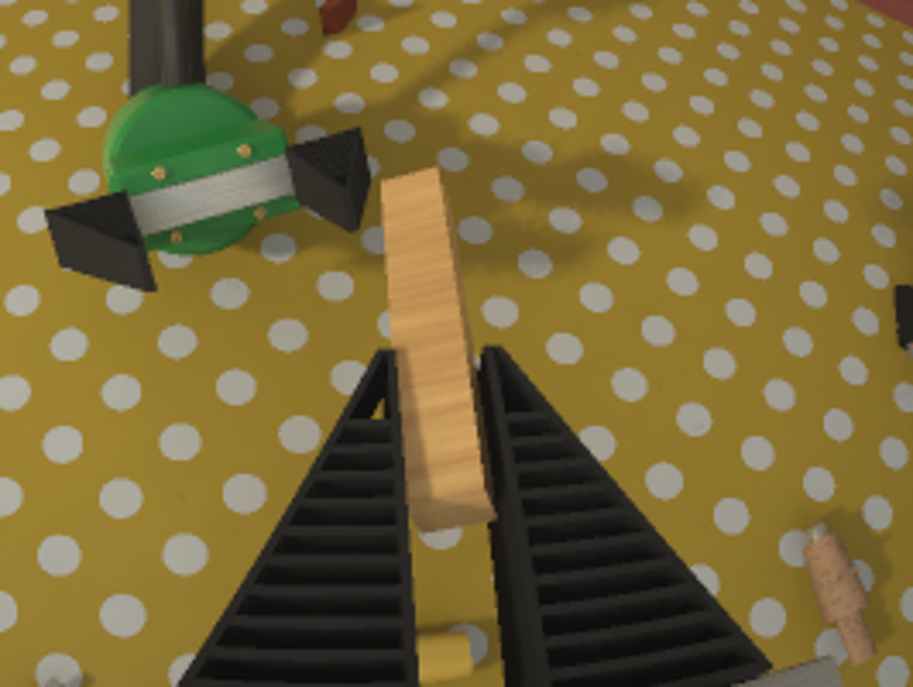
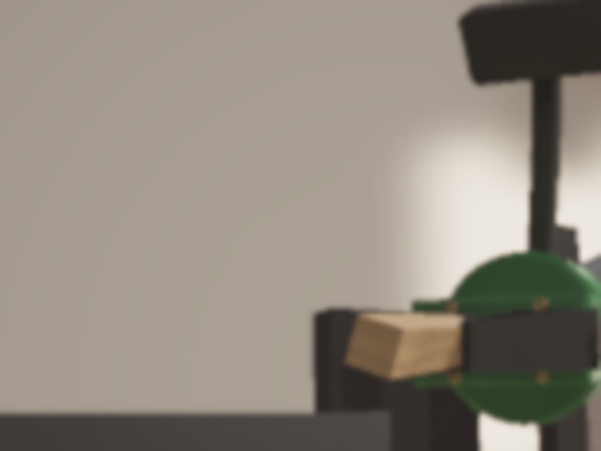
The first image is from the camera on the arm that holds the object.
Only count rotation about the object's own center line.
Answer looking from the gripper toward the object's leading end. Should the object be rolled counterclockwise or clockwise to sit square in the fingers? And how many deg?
clockwise, 19 deg

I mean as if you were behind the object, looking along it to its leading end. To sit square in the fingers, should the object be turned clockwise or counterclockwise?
clockwise

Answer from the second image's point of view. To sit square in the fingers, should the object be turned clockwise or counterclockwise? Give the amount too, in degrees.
counterclockwise, 19 deg

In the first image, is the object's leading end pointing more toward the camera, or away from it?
away

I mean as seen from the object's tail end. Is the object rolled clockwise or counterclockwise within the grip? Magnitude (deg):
counterclockwise, 19 deg
